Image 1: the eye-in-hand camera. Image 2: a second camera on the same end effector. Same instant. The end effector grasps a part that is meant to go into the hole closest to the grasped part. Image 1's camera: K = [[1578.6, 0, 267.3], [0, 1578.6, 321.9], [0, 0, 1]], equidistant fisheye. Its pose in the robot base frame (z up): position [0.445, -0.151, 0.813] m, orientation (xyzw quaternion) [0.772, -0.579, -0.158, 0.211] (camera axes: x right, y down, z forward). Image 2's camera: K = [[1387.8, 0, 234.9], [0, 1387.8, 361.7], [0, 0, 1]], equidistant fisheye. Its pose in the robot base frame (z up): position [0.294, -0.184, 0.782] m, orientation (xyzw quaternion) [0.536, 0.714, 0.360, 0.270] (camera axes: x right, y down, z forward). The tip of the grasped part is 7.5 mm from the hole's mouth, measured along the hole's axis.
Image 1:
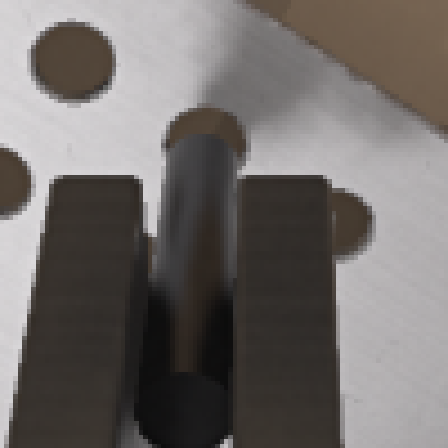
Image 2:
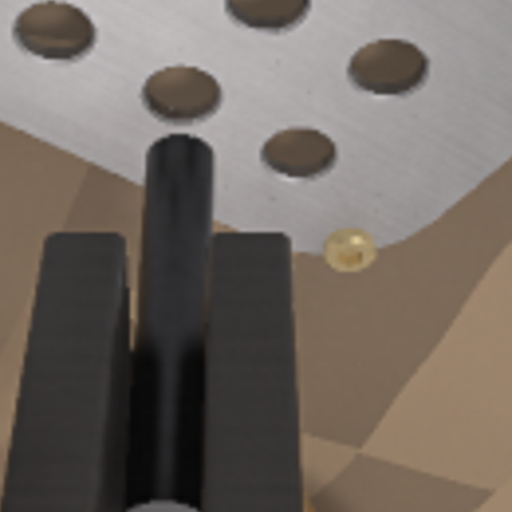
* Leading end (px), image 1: (202, 168)
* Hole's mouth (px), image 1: (206, 146)
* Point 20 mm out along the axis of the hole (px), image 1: (197, 246)
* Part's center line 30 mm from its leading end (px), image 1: (190, 340)
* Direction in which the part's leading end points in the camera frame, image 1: [-0.01, -0.49, 0.87]
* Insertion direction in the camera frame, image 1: [0.00, -0.51, 0.86]
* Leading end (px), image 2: (180, 158)
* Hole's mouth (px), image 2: (181, 96)
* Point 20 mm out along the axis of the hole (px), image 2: (175, 246)
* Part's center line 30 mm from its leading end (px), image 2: (169, 418)
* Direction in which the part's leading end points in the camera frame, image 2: [0.01, -0.81, 0.58]
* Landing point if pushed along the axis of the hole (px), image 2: (182, 105)
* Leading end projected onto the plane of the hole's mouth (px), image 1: (205, 134)
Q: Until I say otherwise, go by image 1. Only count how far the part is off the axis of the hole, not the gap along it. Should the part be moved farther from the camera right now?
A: Yes
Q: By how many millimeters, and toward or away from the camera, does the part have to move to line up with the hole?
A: 1.2 mm away from the camera.
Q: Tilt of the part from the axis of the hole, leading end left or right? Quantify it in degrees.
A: 0 deg
